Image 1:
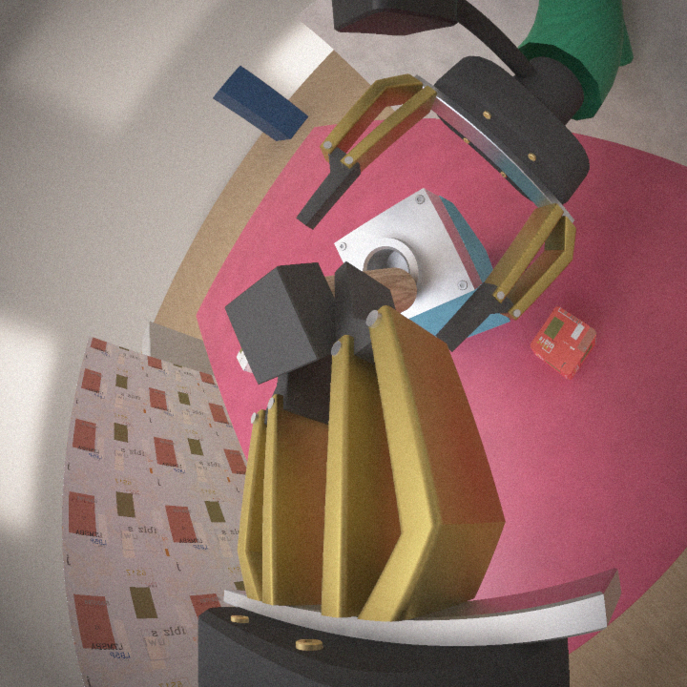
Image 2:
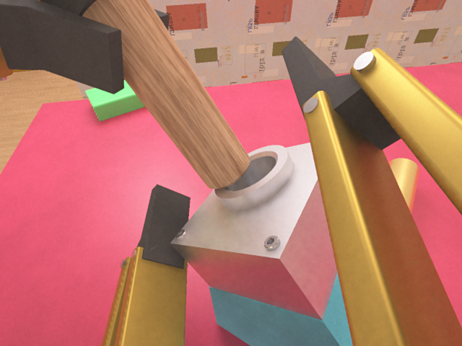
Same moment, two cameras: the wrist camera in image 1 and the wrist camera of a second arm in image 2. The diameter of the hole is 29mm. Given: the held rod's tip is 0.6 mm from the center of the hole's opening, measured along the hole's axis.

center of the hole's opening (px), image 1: (385, 271)
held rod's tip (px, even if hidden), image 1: (396, 290)
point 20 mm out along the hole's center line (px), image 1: (371, 274)
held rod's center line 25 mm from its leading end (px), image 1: (380, 294)
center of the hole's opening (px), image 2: (249, 170)
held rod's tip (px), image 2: (229, 173)
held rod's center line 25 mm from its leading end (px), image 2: (204, 137)
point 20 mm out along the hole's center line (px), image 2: (229, 139)
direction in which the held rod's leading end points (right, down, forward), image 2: [0.52, 0.74, 0.41]
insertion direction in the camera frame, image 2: [0.52, 0.76, 0.39]
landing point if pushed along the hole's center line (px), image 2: (230, 174)
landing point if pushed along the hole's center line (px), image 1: (396, 289)
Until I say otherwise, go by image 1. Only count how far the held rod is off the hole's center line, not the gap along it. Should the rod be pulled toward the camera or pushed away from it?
pushed
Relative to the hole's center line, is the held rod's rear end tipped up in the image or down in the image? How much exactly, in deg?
1 deg up
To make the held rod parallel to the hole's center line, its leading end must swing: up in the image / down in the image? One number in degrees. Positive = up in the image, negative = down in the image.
1
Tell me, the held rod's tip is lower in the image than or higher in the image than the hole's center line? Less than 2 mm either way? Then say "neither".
lower
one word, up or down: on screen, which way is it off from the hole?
down
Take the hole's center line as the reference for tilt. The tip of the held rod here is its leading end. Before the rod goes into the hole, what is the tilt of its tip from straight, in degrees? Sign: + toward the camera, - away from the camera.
-2°
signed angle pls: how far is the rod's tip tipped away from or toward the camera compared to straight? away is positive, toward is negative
+2°
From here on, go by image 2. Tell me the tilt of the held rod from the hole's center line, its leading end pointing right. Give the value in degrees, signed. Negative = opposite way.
1
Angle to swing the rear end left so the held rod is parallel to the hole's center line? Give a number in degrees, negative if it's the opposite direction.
-1
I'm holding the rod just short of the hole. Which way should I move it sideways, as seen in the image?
Right.
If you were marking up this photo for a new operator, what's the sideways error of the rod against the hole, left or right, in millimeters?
Left, 9.9 mm
